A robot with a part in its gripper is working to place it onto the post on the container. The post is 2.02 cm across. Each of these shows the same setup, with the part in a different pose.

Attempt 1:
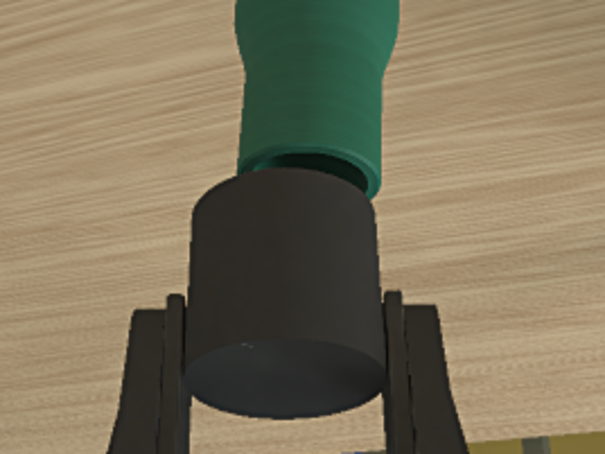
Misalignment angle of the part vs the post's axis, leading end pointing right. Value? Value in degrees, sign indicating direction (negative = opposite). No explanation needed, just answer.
-4
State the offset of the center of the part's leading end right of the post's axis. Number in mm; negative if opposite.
-3.1
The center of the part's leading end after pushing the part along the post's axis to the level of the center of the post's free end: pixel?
[285, 183]
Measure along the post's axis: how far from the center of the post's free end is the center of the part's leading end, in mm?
5.9 mm

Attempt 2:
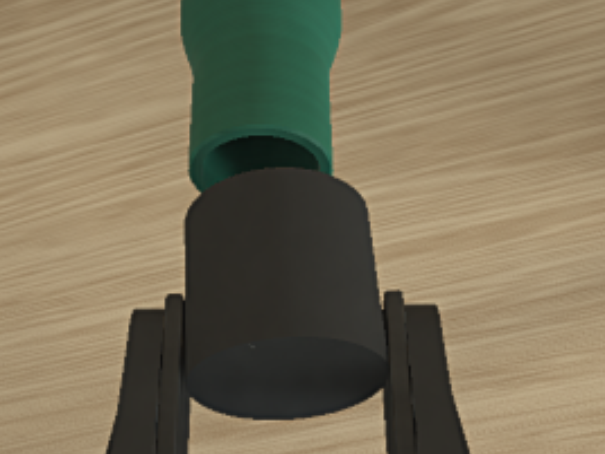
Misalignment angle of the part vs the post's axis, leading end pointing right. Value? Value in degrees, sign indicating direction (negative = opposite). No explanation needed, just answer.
-3
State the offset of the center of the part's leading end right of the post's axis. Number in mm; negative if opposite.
2.1
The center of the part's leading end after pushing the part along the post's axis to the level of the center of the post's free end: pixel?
[275, 180]
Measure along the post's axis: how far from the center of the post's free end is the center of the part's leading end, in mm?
6.8 mm

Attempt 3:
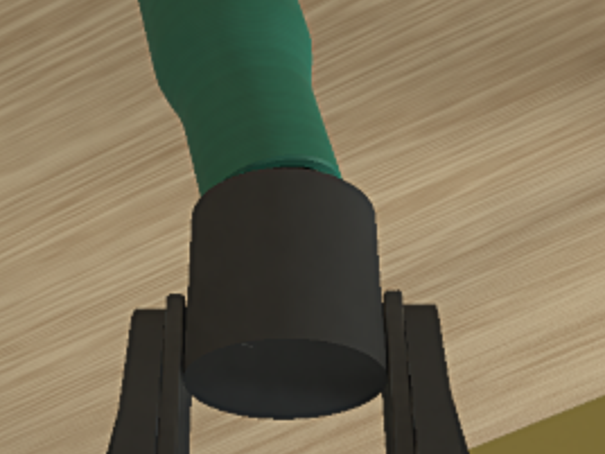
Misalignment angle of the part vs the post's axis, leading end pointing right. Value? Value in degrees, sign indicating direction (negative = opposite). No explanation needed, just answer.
13
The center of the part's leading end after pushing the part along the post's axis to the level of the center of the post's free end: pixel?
[274, 191]
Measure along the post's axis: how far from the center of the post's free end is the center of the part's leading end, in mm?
5.0 mm

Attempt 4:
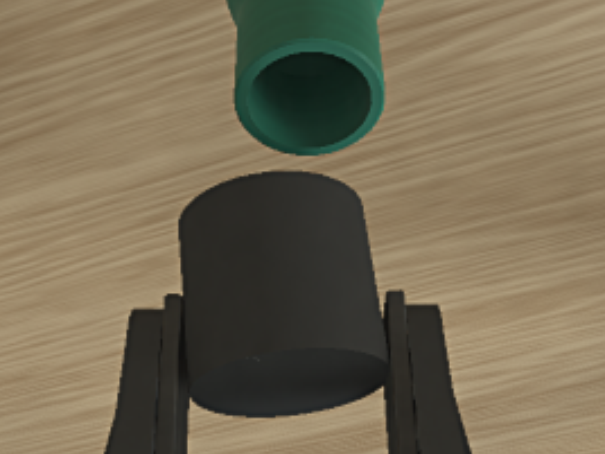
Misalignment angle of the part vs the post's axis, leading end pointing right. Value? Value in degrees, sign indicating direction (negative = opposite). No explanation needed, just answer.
-6
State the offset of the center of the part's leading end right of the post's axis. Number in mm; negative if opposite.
-5.4
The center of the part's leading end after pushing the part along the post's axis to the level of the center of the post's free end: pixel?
[270, 166]
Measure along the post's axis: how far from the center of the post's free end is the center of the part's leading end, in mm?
10.2 mm
